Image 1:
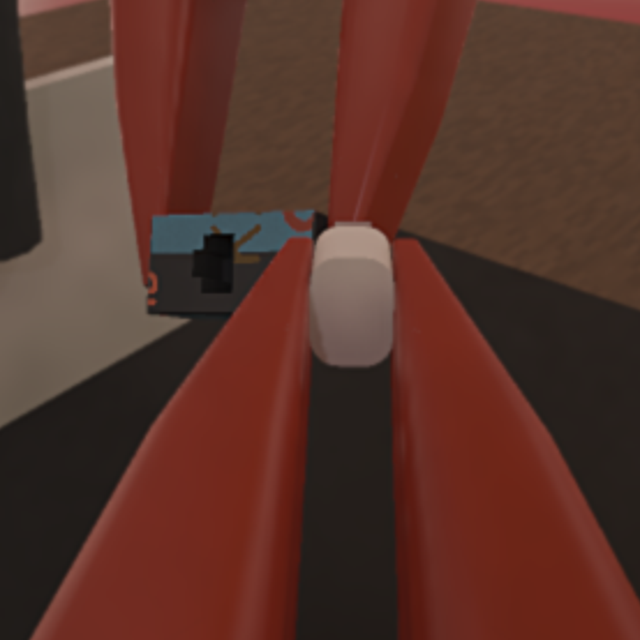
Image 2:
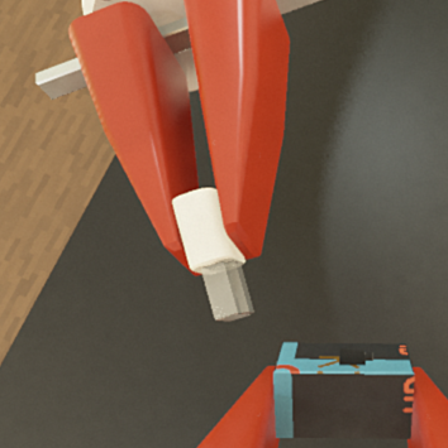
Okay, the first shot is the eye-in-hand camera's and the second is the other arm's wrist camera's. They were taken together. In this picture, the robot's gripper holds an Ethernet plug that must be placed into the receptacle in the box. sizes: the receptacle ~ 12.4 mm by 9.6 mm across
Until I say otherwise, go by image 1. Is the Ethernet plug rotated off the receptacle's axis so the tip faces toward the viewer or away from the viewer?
Away
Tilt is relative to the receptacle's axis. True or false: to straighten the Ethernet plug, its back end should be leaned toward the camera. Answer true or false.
false
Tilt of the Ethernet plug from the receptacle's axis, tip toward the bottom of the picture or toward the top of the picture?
Up
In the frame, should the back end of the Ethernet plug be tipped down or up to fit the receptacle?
up
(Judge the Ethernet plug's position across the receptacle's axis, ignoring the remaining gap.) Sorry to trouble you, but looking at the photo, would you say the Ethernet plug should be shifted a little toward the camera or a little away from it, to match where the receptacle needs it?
away
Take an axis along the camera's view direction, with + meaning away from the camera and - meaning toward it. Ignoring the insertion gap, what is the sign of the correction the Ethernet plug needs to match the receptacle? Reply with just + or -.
+
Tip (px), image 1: [352, 251]
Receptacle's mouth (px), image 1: [217, 263]
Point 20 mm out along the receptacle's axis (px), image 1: [172, 252]
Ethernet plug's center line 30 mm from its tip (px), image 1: [351, 302]
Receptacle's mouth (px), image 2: [352, 356]
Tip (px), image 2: [233, 317]
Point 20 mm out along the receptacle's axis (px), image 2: [353, 289]
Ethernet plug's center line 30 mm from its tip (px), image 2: [205, 216]
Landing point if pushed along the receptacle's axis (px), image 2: [236, 356]
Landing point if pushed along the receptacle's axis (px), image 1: [370, 258]
